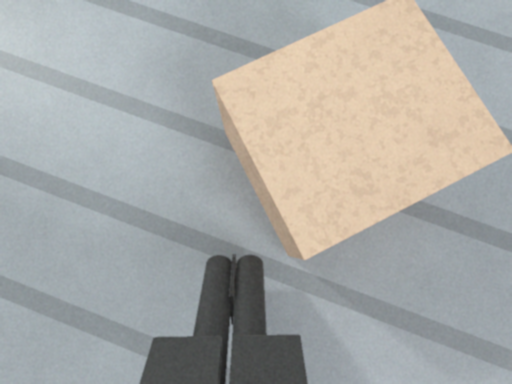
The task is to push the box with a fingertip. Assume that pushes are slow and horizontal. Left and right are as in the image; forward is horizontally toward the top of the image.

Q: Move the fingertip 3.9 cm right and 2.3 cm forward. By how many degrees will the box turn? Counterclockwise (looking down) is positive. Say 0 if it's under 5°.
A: 18

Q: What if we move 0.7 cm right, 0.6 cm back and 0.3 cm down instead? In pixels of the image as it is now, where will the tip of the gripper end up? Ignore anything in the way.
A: (248, 280)

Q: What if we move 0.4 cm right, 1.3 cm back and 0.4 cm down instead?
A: (243, 295)
